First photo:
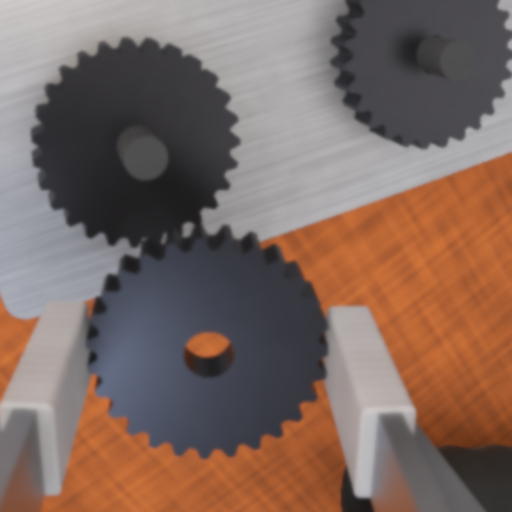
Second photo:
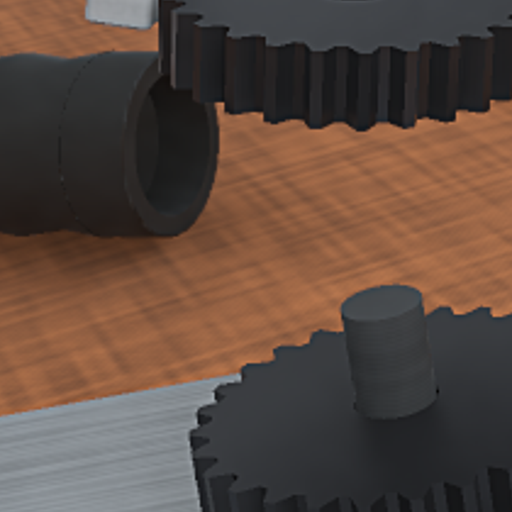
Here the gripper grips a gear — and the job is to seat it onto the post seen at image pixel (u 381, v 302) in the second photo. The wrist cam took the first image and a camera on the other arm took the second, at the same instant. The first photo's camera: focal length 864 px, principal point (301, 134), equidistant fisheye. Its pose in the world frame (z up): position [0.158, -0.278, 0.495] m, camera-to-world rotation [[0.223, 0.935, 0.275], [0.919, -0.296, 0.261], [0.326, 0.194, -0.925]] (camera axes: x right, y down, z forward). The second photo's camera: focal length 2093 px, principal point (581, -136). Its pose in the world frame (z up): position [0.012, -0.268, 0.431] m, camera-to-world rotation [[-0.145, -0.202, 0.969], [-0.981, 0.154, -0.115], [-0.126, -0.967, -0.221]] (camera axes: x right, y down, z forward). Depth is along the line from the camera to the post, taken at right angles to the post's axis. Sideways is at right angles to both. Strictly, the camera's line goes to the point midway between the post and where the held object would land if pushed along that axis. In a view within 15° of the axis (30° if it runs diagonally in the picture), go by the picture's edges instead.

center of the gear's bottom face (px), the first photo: (206, 335)
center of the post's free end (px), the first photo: (146, 158)
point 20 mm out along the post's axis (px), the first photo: (166, 187)
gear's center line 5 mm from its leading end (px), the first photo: (208, 347)
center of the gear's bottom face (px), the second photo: (348, 59)
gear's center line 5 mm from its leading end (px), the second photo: (349, 14)
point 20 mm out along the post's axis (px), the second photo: (349, 102)
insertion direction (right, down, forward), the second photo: [0.13, 0.97, 0.22]
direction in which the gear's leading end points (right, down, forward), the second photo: [-0.06, 0.96, 0.26]
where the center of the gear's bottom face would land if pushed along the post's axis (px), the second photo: (369, 195)
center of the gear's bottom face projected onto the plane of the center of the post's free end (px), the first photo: (187, 301)

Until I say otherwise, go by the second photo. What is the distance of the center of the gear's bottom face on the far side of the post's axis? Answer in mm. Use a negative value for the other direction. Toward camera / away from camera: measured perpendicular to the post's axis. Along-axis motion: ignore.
+28.2

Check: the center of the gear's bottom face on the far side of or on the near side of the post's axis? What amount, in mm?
far side, 28.2 mm

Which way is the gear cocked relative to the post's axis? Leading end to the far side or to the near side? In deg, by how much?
far side, 4 degrees
